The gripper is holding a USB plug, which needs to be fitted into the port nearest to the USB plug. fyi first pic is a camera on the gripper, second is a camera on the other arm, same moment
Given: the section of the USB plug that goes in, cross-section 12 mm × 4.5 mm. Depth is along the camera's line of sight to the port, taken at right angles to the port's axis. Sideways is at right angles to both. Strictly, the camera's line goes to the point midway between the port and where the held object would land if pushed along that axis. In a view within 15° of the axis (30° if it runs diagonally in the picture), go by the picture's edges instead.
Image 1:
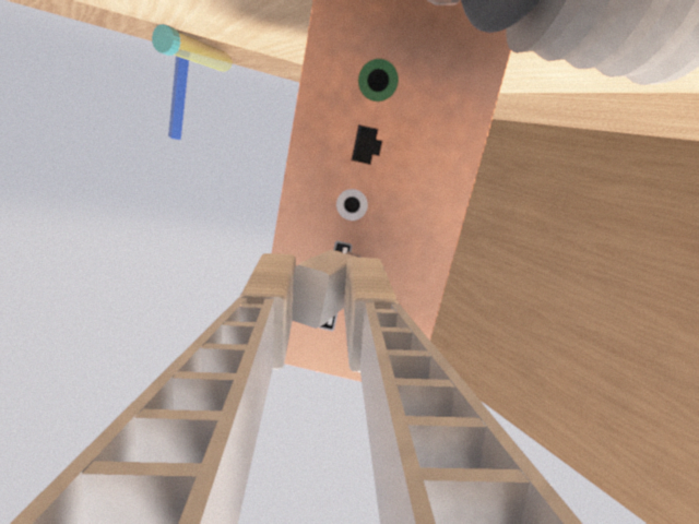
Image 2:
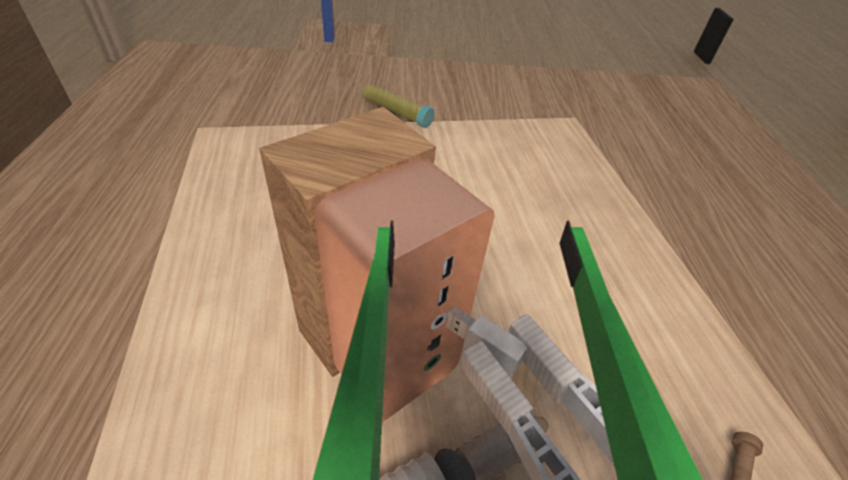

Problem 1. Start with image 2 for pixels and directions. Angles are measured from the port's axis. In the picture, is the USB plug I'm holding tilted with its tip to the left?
Yes
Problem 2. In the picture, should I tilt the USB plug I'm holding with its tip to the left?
No
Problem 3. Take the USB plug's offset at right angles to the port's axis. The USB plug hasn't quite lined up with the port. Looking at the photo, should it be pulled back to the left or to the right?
It should be pulled back to the right.
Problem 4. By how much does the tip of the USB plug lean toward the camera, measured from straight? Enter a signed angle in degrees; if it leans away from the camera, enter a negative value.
7°
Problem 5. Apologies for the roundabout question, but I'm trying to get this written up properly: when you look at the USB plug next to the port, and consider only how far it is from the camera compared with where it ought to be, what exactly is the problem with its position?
It's too close to the camera
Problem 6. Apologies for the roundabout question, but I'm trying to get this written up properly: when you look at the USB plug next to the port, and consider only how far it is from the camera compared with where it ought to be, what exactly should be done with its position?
Move it farther from the camera
